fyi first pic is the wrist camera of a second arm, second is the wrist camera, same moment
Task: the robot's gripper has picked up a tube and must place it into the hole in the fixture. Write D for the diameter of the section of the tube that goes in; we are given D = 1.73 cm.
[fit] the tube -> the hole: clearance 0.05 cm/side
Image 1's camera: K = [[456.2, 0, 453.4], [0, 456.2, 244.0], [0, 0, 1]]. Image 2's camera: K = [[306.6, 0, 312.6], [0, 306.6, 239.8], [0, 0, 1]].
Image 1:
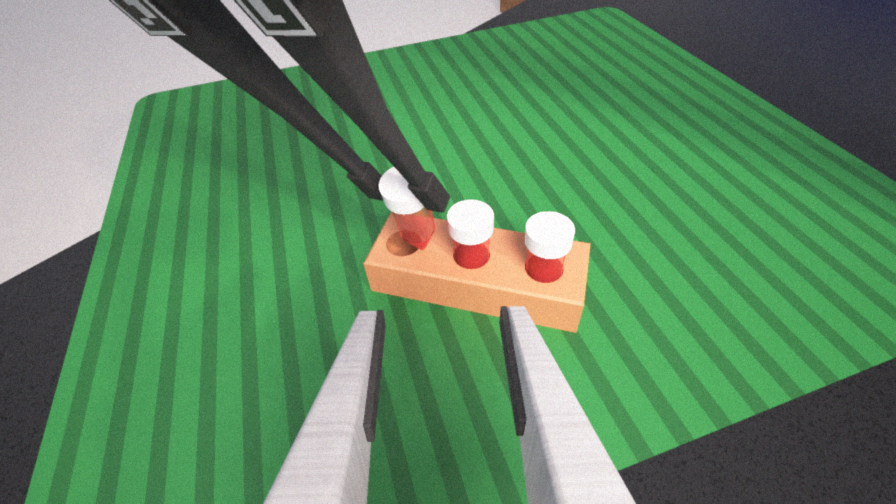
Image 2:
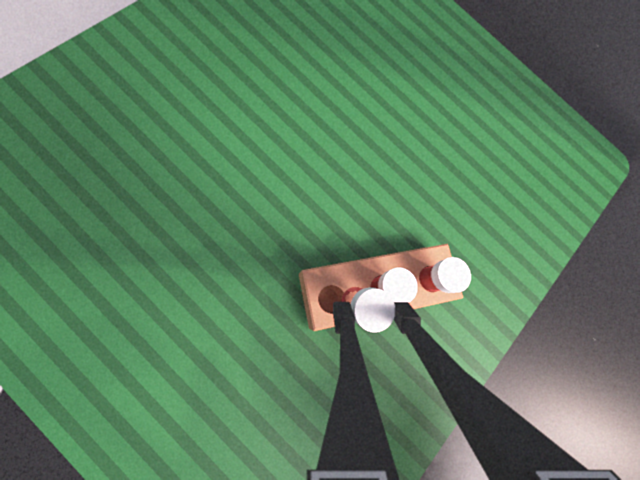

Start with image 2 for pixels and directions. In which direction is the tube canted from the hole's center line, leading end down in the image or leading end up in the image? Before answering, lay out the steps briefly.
Leading end at (348,298)
30 mm back along its center line: (363,304)
If it were straight, that would be at (362,296)
The difference has a component of 8.9 px down in the image
At about 1.85 px/mm, that's 8.9 / 1.85 = 4.8 mm
Its back end leans asin(4.8 / 30) = 9° that way, so its leading end points up in the image
Answer: up
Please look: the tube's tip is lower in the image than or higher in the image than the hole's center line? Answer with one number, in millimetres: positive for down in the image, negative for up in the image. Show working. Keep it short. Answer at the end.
Leading end at (348,298), hole at (331,299)
Gap along the axis ≈ 1.4 mm
Pushed straight in, it lands at (347,298)
Its miss has a component of 1.3 px up in the image
Scale that way ≈ 1.57 px/mm
Offset = 1.3 / 1.57 = 0.8 mm
Answer: -0.8
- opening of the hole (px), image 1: (403,242)
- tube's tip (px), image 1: (422,246)
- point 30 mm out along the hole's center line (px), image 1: (395,198)
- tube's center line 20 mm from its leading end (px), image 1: (415,222)
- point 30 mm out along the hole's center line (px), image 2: (343,297)
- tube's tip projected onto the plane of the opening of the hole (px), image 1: (422,248)
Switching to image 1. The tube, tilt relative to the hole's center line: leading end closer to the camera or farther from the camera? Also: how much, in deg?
8° farther
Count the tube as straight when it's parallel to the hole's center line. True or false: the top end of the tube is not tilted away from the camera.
True
